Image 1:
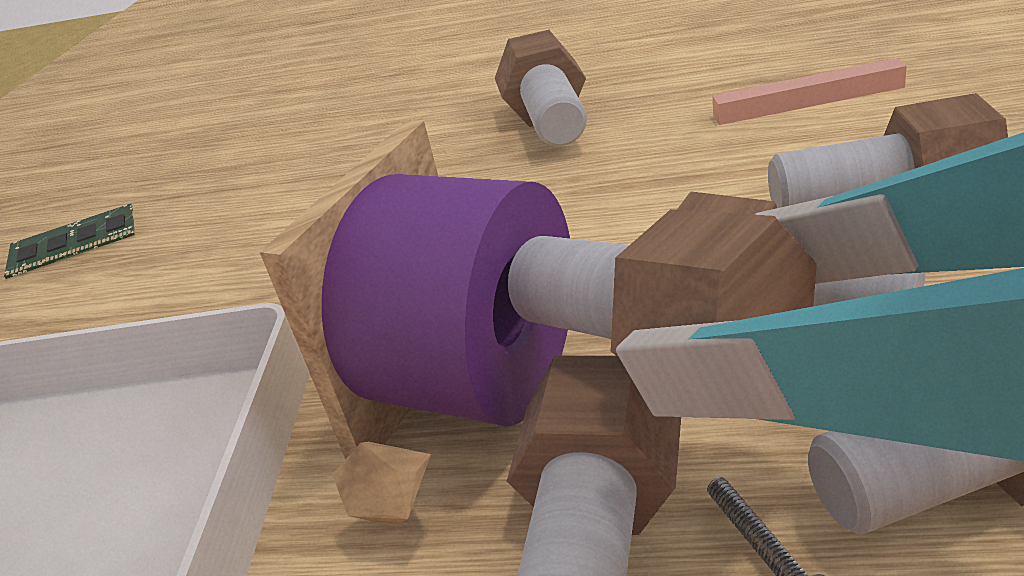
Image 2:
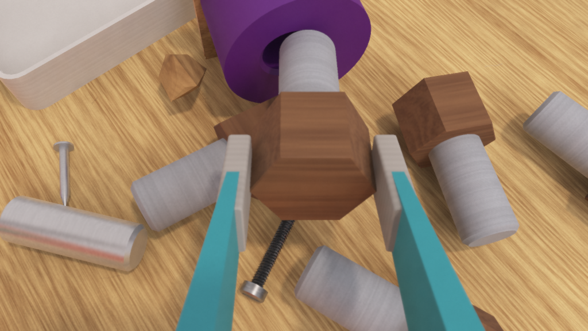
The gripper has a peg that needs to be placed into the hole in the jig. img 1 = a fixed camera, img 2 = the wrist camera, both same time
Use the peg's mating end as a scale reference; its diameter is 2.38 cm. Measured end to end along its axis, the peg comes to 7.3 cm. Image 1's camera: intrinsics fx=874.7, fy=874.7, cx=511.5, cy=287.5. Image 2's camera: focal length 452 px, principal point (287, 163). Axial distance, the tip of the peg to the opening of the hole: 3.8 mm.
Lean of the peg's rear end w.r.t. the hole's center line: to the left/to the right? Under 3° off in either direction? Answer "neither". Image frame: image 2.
Left
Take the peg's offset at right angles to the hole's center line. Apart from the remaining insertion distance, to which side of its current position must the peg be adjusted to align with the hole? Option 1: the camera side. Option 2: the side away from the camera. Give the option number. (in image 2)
2
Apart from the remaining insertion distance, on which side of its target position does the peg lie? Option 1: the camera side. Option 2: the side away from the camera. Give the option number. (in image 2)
1
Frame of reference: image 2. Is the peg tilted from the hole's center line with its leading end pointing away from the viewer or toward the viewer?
Away
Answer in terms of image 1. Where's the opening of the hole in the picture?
(516, 304)
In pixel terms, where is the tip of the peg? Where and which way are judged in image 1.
(535, 278)
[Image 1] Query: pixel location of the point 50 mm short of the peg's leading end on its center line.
(682, 302)
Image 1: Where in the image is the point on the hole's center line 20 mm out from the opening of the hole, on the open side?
(584, 312)
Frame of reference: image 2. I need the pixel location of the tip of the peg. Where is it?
(307, 50)
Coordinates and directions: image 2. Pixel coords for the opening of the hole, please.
(289, 54)
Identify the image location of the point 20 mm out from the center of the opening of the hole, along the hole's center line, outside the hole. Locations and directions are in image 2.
(305, 90)
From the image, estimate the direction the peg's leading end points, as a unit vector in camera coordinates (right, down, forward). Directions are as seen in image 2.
[0.00, -0.79, 0.61]
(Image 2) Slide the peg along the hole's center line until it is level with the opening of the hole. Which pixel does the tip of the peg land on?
(304, 43)
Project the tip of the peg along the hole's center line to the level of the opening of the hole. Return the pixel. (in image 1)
(523, 277)
